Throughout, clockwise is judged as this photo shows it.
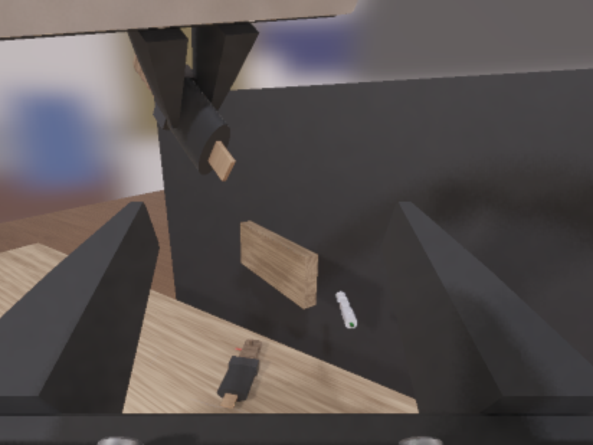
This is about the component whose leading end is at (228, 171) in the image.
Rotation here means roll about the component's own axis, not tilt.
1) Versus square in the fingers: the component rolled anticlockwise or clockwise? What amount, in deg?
Clockwise, 16°
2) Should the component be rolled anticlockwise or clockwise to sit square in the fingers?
Anticlockwise
